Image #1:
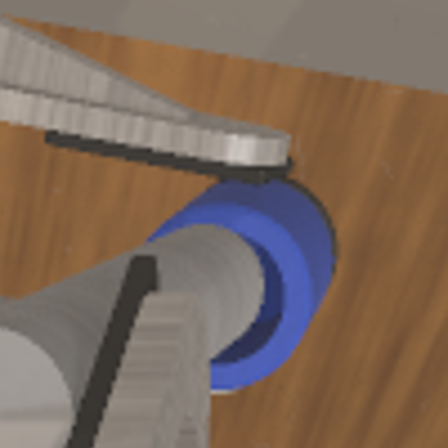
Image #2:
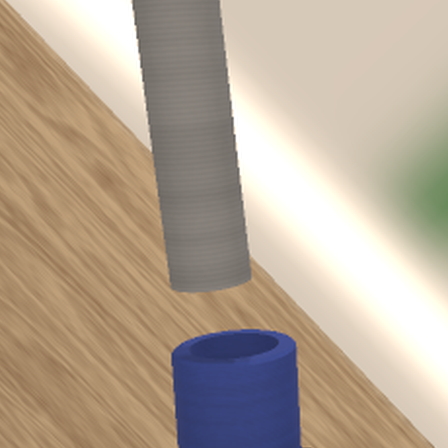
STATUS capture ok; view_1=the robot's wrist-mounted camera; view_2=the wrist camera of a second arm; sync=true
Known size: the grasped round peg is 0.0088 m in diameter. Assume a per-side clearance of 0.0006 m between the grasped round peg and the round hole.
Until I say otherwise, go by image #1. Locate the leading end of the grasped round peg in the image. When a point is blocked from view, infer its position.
(202, 286)
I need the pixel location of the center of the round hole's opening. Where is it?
(218, 297)
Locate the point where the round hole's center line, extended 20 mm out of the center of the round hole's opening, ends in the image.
(173, 350)
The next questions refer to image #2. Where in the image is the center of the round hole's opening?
(234, 345)
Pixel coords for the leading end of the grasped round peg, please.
(211, 281)
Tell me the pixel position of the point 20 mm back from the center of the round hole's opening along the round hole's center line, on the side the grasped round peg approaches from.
(223, 169)
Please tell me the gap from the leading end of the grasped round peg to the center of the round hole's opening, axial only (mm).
8 mm
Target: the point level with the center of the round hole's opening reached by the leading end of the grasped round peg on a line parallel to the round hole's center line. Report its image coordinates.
(215, 346)
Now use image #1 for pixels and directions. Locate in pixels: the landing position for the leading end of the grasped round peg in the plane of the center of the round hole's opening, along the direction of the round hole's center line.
(217, 269)
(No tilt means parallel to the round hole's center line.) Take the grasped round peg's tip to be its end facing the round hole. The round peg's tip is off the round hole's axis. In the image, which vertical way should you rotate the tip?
Up
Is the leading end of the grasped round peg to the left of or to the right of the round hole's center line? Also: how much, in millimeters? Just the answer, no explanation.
0 mm
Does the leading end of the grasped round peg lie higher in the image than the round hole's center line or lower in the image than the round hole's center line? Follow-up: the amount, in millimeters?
Higher, 2 mm
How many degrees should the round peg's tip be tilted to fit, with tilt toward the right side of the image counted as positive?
-2°
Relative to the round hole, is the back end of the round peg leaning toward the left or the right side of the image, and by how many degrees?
Toward the left side, 2 degrees
